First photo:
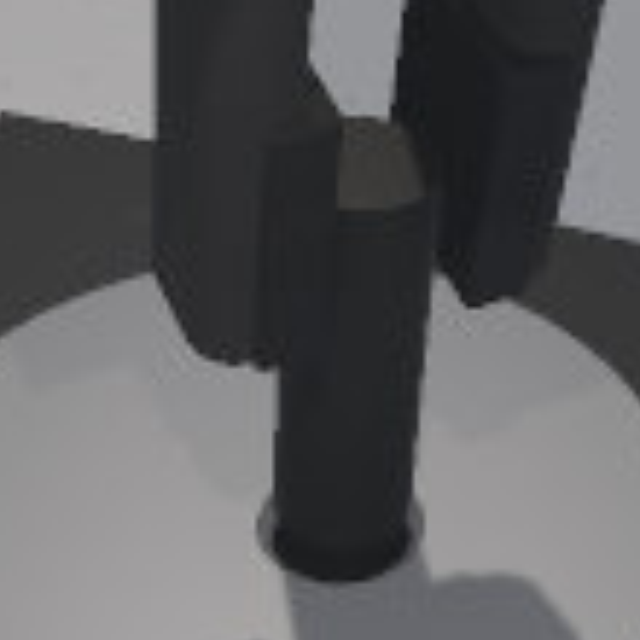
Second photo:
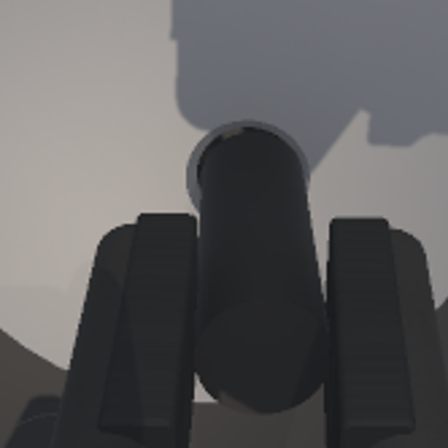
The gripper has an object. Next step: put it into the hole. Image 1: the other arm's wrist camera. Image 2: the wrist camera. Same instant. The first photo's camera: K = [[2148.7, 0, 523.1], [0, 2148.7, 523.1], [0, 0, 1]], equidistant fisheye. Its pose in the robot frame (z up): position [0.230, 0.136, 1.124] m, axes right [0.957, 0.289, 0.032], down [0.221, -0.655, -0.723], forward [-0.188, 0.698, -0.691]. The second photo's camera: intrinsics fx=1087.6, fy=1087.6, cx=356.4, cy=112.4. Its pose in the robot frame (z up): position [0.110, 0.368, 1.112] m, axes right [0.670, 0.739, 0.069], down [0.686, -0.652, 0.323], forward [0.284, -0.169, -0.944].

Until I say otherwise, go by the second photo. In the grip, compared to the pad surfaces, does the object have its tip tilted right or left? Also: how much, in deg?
left, 3 degrees

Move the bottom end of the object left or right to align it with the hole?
left

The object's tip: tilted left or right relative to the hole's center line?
left

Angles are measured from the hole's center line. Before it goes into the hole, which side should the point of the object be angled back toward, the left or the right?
It should be angled back toward the right.

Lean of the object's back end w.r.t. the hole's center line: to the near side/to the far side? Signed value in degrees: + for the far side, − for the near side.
3

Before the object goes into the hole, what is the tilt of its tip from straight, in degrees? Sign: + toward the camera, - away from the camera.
+3°
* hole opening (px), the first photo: (340,524)
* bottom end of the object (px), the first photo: (342,499)
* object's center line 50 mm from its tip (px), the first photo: (363,173)
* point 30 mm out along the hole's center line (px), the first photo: (334,336)
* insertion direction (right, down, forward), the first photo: [-0.03, 0.72, 0.69]
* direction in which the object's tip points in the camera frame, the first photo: [-0.10, 0.70, 0.71]
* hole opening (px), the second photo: (248,178)
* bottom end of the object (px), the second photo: (252,178)
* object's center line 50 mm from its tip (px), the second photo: (263,351)
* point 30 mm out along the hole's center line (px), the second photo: (242,257)
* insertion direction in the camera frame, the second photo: [-0.07, -0.32, 0.94]
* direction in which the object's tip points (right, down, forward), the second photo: [-0.12, -0.38, 0.92]
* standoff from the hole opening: 0.29 cm
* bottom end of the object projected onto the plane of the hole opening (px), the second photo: (253,172)
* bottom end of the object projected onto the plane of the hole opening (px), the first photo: (342,516)

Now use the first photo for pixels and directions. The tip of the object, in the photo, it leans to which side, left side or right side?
left

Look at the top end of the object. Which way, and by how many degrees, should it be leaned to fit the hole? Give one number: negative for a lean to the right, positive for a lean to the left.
+4°
